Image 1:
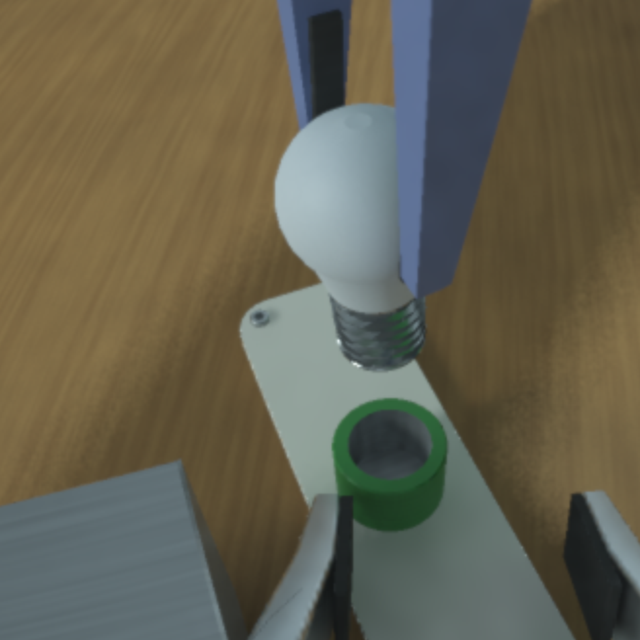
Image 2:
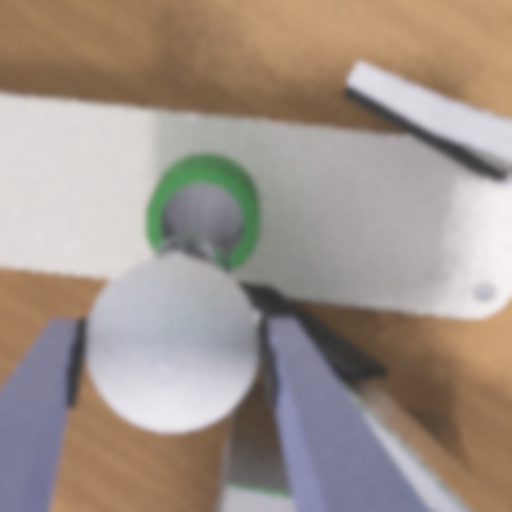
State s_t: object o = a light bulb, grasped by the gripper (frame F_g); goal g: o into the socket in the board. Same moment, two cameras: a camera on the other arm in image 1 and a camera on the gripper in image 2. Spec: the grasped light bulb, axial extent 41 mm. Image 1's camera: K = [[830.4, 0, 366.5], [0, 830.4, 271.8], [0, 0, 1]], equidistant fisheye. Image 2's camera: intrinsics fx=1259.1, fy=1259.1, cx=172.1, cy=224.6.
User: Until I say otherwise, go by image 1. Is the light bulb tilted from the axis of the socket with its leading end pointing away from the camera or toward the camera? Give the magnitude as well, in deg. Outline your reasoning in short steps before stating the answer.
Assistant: If it were straight, the light bulb would be seen about 40° from end-on
It's seen about 40° from end-on
Its back end leans 40 - 40 = 0°
=> 0 degrees
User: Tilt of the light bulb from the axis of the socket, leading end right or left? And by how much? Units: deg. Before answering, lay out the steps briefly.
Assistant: Leading end at (382, 338)
30 mm back along its center line: (365, 189)
If it were straight, that would be at (378, 187)
The difference has a component of 12.6 px left
At about 7.81 px/mm, that's 12.6 / 7.81 = 1.6 mm
Its back end leans asin(1.6 / 30) = 3° that way, so its leading end points right
=> 3 degrees right
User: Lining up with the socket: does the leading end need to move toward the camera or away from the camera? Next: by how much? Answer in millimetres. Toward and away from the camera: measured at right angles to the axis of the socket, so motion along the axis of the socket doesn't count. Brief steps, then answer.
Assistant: Image 1: leading end at (382, 338), socket at (389, 443)
Image 2: leading end at (190, 275), socket at (201, 224)
Let g be the gap along the axis, d the offset away from image 1's camera, and s the offset to the right in image 1
s ≈ -0.9 mm
In image 1 it looks 16.1 mm out along the axis: 0.54 g + 0.84 d = 16.1
In image 2 it looks 0.3 mm across the axis (right is positive): -0.97 d + 0.23 s = 0.3
Solving: g = 30.6 mm, d = -0.5 mm
=> 0.5 mm away
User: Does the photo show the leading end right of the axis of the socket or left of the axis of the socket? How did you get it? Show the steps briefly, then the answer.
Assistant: Leading end at (382, 338), socket at (389, 443)
Gap along the axis ≈ 30.7 mm
Pushed straight in, it lands at (384, 446)
Its miss has a component of 4.9 px left
Scale that way ≈ 5.48 px/mm
Offset = 4.9 / 5.48 = 0.9 mm
=> left
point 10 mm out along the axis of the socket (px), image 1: (389, 412)
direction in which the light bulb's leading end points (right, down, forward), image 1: [0.08, 0.69, 0.72]
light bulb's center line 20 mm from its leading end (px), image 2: (178, 319)
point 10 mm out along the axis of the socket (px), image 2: (198, 237)
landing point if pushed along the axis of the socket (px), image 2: (201, 230)
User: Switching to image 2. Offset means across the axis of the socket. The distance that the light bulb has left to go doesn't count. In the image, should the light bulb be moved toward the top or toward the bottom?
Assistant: Top
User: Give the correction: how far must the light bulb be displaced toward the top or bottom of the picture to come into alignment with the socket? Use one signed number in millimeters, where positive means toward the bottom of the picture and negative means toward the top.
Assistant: -1.0 mm
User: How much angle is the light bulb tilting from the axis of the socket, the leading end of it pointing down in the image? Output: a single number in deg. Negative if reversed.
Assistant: -3
